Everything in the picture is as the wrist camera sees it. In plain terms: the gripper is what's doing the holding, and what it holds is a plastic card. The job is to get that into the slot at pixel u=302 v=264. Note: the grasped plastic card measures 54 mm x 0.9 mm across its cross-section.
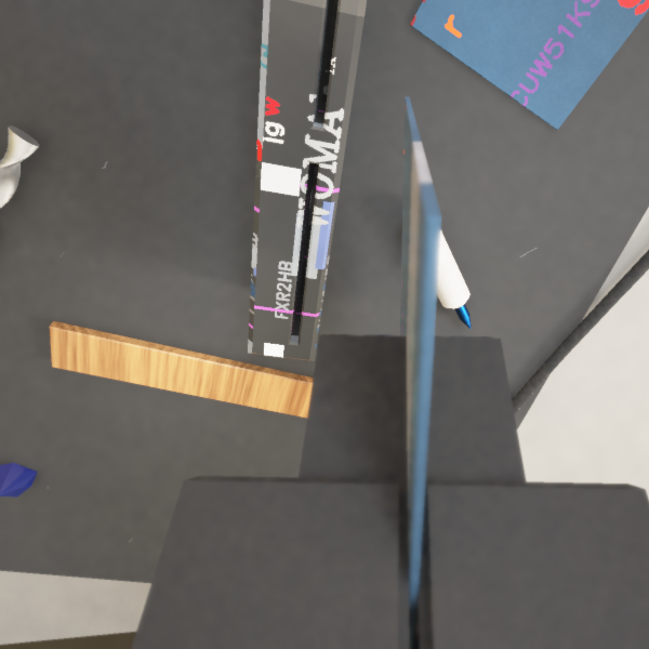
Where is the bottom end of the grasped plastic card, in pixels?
[404, 222]
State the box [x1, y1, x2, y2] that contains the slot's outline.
[289, 163, 318, 344]
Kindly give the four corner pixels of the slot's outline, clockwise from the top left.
[309, 163], [318, 164], [297, 344], [289, 343]
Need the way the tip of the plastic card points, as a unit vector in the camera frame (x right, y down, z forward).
[0.02, -0.48, 0.88]
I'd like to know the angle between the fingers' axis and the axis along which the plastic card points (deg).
19°
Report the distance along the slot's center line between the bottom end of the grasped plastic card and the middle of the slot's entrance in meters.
0.0112 m
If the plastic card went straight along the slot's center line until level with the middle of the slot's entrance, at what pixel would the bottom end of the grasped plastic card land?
[401, 204]
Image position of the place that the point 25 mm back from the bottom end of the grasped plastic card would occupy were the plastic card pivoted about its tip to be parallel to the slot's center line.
[413, 275]
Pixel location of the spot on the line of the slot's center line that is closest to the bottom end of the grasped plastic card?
[298, 285]
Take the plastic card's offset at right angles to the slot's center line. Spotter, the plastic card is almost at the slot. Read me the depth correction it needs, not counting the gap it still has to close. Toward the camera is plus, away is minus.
-18.9 mm
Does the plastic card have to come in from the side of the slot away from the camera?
No
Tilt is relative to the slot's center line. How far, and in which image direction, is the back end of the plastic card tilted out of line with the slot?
4° to the left
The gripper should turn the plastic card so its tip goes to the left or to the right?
So the tip goes to the left.
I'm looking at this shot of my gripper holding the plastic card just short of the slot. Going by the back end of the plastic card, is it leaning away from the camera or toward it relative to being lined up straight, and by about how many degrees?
Toward the camera, 6°
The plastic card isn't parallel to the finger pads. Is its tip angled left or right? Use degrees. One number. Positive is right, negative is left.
0
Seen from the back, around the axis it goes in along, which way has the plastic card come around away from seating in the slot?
Counterclockwise
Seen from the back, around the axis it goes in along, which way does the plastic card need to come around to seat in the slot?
Clockwise
